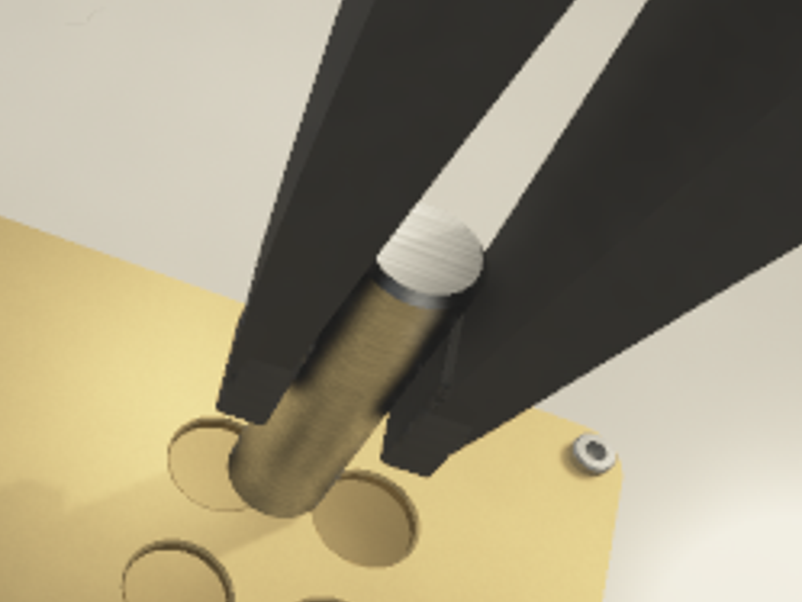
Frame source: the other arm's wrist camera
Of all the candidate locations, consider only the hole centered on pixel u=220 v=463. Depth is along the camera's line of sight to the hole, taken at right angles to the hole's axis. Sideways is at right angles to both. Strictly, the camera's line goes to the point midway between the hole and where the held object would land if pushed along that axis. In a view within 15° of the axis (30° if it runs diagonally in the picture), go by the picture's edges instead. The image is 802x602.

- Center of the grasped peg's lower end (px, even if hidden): (274, 476)
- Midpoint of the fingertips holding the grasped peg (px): (332, 395)
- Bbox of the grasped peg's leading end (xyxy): [233, 439, 316, 514]
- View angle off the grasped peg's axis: 33 degrees
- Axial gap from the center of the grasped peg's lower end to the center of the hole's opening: 1.3 mm
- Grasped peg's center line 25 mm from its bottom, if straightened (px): (332, 390)
